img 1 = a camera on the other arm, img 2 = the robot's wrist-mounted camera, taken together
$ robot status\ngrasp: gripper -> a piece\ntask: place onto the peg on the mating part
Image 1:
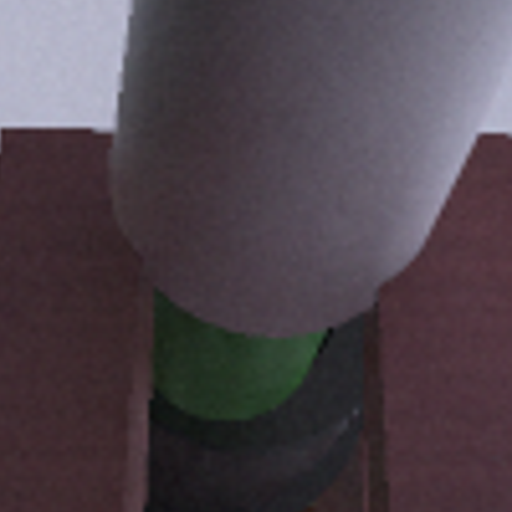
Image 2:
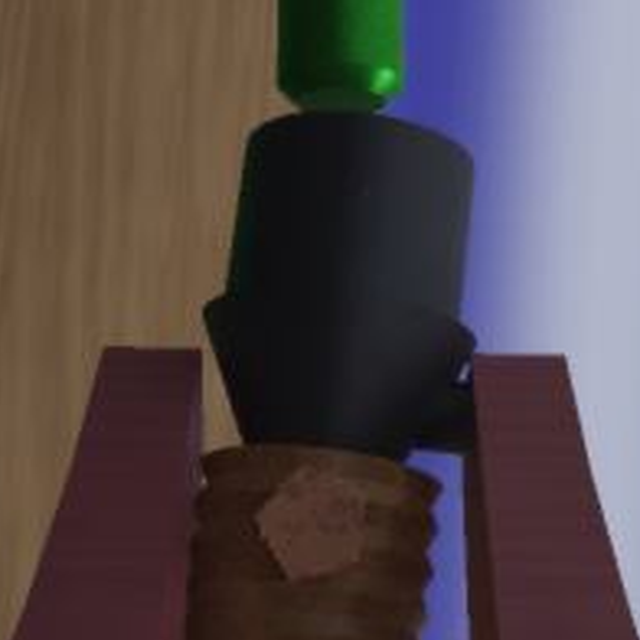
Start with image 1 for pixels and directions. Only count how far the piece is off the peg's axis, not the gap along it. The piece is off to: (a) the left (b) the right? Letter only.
b
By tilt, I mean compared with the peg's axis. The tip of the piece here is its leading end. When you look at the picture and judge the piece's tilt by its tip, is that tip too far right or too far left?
The tip is too far right.
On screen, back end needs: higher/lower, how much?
Higher, 3°
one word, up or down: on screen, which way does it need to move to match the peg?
down
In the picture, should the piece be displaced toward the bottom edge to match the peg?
Yes
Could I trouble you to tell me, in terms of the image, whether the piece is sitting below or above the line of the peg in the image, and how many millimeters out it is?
Above, 3.0 mm
